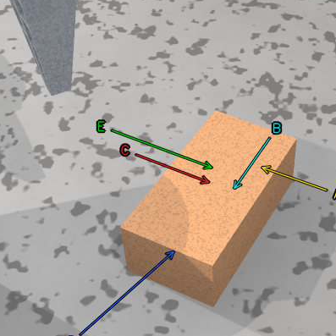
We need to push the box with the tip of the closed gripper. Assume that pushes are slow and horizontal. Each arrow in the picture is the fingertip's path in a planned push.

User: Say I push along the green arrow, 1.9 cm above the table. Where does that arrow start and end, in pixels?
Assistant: From (111, 130) to (211, 167)

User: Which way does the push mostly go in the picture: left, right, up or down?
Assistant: right

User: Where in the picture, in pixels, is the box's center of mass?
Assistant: (214, 202)

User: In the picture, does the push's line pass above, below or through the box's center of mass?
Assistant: Above it

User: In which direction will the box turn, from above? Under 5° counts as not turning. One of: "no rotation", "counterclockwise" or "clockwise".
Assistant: clockwise
